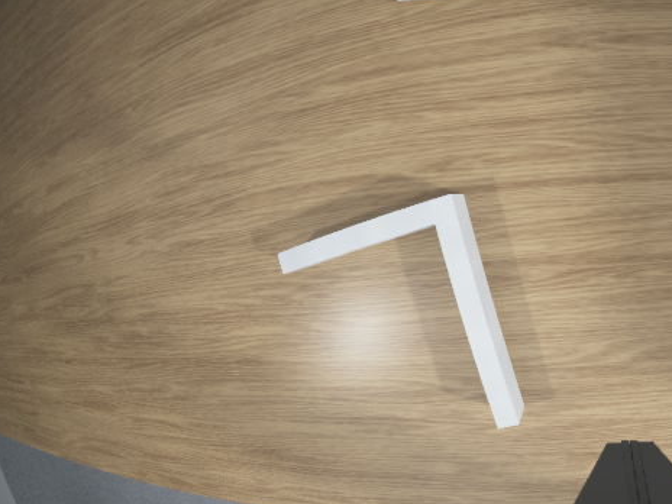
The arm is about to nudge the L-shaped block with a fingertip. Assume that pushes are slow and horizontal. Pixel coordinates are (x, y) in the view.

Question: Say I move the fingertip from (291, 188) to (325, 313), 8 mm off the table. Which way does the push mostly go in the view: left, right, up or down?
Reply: down

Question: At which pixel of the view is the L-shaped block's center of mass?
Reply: (423, 278)

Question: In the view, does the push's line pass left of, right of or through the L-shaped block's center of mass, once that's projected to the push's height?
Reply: Left of it

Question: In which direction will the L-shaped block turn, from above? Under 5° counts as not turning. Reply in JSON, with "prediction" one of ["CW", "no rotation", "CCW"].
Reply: {"prediction": "CCW"}
